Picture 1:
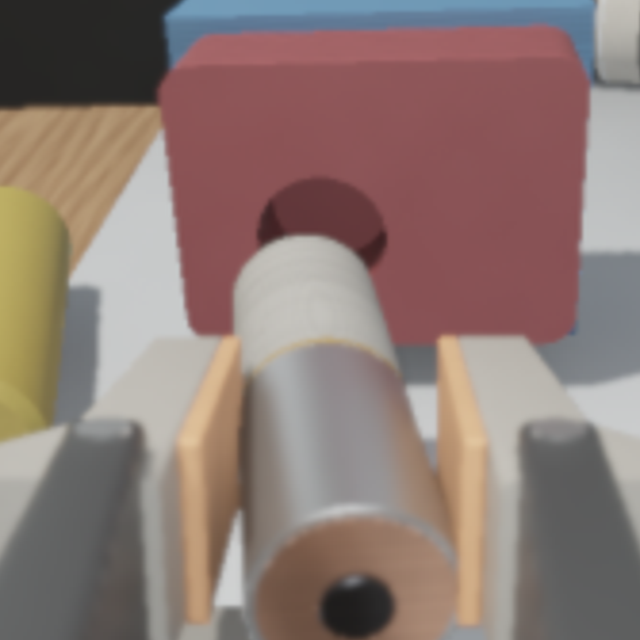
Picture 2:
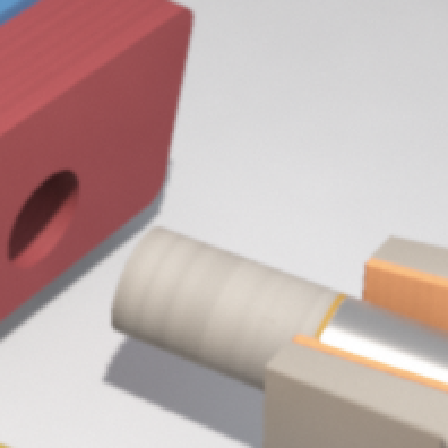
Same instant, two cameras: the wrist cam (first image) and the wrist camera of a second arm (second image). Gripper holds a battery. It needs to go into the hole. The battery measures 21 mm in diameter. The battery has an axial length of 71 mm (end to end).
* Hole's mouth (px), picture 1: x=321, y=238
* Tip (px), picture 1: x=304, y=301
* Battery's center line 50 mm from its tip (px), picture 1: x=335, y=485
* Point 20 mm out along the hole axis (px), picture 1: x=309, y=290
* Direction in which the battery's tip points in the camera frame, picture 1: [-0.10, -0.45, 0.89]
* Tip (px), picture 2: x=135, y=278
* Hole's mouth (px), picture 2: x=43, y=220
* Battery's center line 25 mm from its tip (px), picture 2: x=265, y=328
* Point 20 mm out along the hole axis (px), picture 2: x=127, y=268
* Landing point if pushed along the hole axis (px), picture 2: x=41, y=224
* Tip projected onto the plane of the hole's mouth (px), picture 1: x=318, y=243
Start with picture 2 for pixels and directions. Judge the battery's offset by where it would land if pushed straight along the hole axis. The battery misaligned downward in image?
Yes
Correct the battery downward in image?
No
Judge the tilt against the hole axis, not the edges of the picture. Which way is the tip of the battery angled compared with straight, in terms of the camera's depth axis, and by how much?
Toward the camera, 6°
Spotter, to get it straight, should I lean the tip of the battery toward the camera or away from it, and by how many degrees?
Away from the camera, 6°
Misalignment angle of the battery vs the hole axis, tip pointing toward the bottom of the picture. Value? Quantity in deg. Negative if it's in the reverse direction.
9
